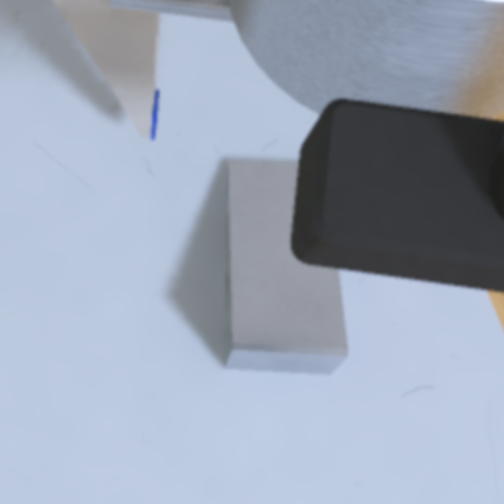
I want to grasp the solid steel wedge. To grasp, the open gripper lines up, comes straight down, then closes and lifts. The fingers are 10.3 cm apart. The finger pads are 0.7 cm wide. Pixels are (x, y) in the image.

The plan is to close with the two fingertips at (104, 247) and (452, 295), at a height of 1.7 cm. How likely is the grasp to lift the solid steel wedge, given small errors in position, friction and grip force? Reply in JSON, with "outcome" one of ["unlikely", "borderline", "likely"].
{"outcome": "borderline"}
